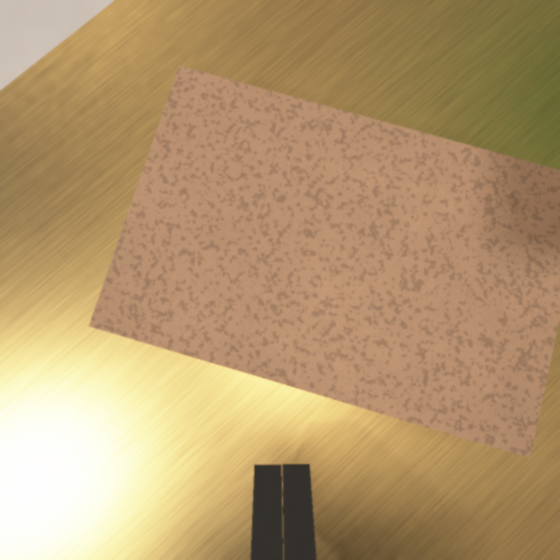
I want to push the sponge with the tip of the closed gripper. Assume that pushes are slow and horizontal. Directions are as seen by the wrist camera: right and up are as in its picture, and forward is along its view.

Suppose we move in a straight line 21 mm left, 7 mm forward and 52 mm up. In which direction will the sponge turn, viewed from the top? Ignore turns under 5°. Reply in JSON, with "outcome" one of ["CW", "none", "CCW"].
{"outcome": "CW"}
